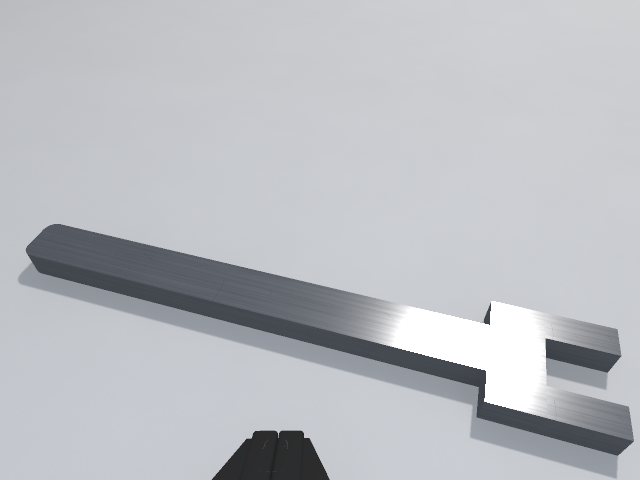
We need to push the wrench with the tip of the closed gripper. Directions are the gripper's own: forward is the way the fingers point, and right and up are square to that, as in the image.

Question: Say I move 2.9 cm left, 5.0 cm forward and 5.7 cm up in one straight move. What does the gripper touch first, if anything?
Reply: The wrench

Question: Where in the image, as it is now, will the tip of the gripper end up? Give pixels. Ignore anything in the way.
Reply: (208, 249)
